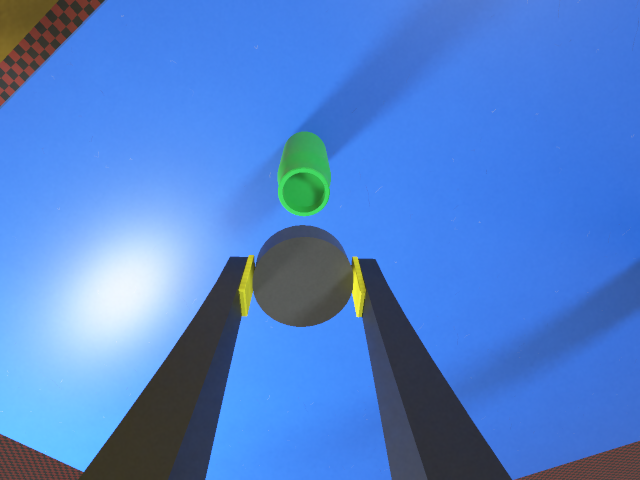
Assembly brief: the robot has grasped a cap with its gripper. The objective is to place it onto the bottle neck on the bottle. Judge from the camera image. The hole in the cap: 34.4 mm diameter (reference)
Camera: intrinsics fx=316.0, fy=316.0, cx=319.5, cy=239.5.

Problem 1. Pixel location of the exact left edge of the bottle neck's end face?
[278, 192]
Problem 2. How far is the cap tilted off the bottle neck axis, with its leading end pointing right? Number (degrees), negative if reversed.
-3
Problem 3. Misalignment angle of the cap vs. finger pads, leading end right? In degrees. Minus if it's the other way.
-3
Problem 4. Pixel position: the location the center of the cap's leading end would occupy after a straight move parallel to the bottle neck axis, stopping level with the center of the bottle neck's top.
[304, 193]
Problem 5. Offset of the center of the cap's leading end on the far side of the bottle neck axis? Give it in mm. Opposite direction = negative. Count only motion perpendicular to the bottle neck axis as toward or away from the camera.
0.0
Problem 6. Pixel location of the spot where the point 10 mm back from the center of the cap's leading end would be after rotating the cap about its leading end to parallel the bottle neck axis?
[301, 283]
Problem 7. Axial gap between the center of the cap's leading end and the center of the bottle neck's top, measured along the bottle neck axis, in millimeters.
85.5 mm
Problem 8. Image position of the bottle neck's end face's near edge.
[304, 168]
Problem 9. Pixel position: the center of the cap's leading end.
[302, 268]
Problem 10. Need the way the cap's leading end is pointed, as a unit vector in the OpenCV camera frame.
[-0.10, -0.36, 0.93]
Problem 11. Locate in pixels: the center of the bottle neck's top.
[304, 193]
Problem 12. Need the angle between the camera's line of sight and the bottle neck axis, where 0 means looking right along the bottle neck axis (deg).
21 deg
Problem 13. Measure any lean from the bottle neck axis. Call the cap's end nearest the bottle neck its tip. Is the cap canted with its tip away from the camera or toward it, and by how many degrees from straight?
Tip away from the camera, 9°
